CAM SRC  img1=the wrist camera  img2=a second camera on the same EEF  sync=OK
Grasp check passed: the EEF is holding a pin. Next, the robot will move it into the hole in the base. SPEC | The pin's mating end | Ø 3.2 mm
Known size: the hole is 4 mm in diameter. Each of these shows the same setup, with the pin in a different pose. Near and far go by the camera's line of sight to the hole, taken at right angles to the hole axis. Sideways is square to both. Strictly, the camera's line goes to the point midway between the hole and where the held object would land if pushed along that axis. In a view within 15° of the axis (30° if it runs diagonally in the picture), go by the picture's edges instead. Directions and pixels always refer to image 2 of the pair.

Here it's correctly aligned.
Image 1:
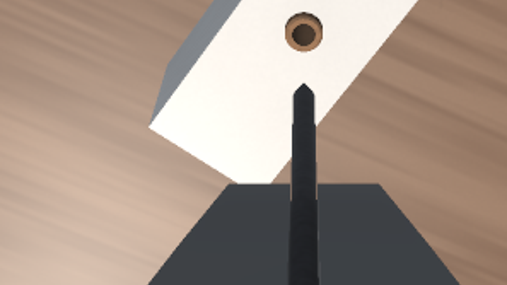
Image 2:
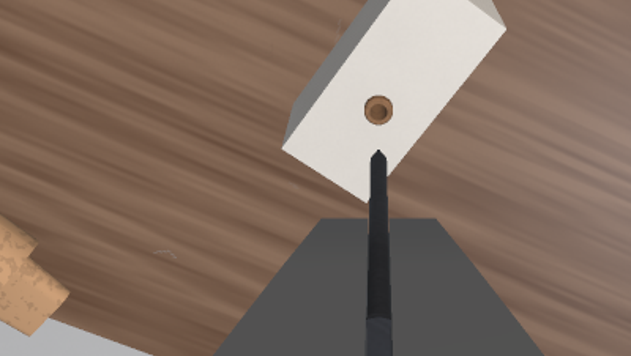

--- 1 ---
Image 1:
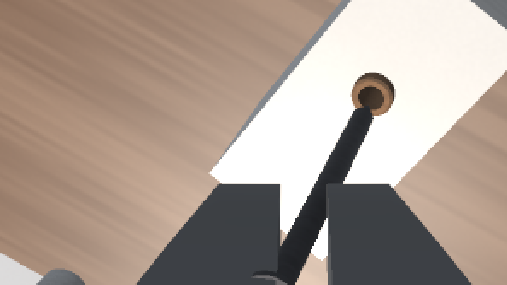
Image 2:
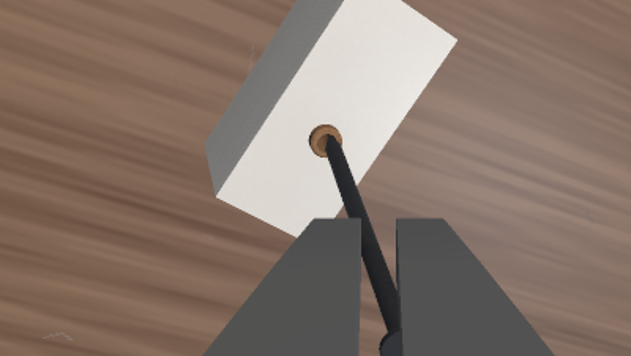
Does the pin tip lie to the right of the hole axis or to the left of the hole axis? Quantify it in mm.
1.0 mm right
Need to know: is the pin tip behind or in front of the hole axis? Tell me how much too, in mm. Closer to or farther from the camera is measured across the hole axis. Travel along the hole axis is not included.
1.1 mm in front
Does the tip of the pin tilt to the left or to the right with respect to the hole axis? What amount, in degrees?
6° right
